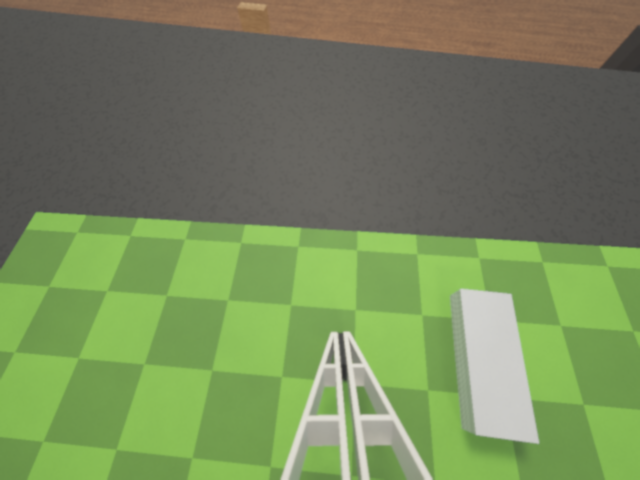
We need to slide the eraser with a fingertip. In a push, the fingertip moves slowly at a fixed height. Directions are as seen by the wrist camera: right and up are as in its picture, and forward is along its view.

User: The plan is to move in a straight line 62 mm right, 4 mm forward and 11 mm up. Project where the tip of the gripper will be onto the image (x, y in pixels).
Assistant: (469, 313)

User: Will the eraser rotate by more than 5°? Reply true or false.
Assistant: true

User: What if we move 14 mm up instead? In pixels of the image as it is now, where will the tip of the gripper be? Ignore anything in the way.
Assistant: (340, 309)

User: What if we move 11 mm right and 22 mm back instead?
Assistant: (372, 361)
